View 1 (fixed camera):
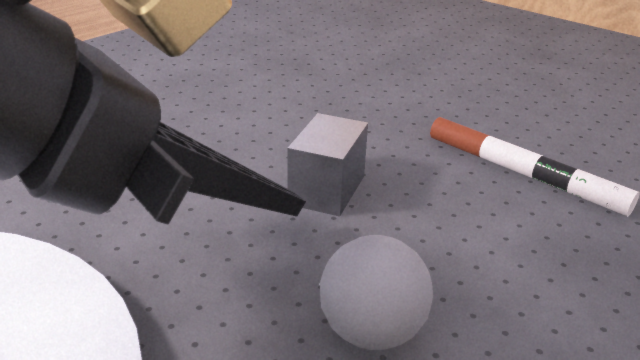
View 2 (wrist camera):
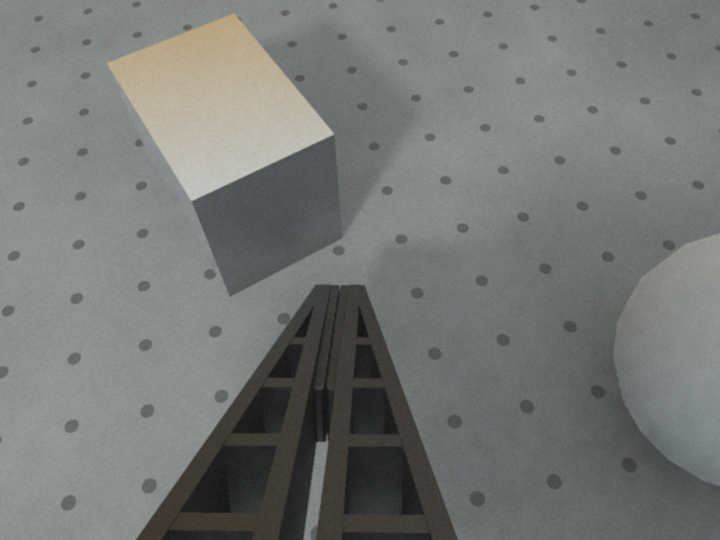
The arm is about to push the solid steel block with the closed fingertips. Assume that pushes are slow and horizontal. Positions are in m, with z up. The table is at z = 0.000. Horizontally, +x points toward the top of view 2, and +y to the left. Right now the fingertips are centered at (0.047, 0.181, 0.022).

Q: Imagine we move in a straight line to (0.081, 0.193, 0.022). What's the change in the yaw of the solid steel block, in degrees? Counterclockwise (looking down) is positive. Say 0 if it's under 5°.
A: 9
